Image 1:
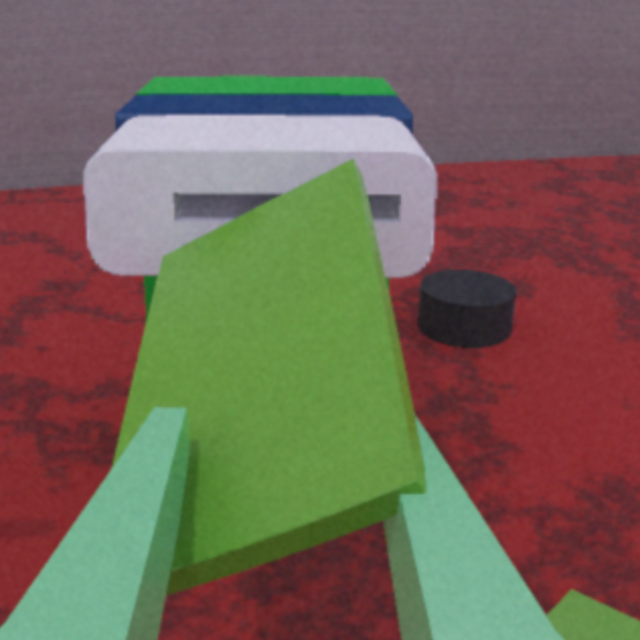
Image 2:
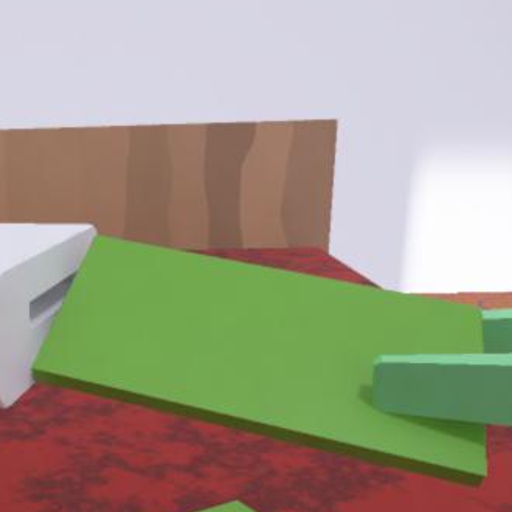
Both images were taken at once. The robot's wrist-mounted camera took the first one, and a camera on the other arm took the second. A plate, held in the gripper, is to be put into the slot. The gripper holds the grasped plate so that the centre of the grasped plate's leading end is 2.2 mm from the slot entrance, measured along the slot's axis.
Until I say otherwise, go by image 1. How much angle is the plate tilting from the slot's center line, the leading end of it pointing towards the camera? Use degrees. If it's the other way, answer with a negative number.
9
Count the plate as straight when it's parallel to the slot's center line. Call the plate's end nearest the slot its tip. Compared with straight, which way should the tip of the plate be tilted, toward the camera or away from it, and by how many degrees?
Away from the camera, 9°
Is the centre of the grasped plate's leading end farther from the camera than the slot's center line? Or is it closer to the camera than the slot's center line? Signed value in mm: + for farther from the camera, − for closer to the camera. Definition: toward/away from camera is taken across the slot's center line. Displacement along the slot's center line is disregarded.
1.4
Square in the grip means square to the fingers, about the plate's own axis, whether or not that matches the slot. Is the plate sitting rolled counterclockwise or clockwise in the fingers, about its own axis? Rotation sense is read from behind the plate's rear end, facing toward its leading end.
Counterclockwise
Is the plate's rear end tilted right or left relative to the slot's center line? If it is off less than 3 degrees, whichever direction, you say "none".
none
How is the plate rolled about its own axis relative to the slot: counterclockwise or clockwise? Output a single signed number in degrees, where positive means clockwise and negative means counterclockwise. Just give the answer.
-30
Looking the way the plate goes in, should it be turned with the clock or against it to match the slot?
With it
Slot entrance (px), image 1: (287, 207)
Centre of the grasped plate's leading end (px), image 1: (260, 215)
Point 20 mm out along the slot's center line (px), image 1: (287, 237)
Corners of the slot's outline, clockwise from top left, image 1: (173, 192), (400, 194), (399, 223), (174, 221)
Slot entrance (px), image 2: (64, 291)
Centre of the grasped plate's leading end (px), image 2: (65, 302)
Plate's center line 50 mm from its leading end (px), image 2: (277, 347)
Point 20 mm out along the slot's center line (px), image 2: (143, 295)
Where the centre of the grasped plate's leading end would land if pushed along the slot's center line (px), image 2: (57, 301)
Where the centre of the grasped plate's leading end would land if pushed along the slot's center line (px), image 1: (260, 213)
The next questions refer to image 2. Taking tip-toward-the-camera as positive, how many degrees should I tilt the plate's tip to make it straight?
-3 degrees
